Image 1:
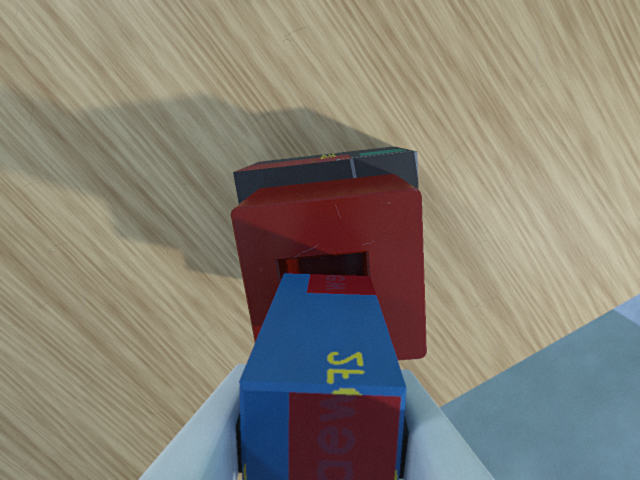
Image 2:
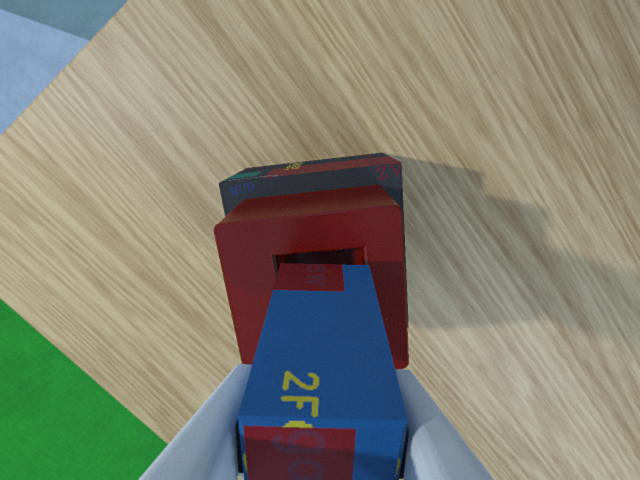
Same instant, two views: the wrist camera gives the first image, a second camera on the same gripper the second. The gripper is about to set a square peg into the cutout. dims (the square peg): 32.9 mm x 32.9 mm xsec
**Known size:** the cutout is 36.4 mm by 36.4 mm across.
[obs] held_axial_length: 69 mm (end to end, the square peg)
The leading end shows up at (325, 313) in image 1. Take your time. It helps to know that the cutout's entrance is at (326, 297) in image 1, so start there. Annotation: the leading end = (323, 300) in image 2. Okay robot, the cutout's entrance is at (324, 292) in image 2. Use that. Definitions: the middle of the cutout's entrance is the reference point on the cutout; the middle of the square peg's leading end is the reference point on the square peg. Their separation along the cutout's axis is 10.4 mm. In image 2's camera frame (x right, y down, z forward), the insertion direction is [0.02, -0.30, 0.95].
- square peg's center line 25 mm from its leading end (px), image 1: (324, 346)
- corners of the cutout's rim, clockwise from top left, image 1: (277, 261), (366, 252), (372, 331), (289, 338)
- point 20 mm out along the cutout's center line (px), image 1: (325, 321)
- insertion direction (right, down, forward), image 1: [0.03, -0.28, 0.96]
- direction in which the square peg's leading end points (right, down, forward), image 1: [0.03, -0.21, 0.98]
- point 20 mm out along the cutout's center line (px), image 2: (323, 317)
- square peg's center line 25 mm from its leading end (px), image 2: (323, 342)
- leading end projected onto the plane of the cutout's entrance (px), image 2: (324, 288)
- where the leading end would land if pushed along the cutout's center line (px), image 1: (326, 301)

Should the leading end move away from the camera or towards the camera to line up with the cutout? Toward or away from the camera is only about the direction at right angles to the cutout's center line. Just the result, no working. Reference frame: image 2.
away

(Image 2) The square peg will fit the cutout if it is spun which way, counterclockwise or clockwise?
counterclockwise

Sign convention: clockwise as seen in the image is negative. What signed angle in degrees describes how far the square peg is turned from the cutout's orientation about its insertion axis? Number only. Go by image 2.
-7.6

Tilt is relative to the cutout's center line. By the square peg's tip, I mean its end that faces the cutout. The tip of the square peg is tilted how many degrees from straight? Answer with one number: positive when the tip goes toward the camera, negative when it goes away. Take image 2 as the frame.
+4.2°

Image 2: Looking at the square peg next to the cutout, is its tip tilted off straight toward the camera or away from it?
Its tip is tilted off toward the camera.

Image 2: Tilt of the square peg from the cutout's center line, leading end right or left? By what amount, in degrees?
left, 0.1°

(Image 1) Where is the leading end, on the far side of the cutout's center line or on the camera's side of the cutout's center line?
far side

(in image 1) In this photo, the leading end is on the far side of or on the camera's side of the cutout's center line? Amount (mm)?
far side, 1.8 mm
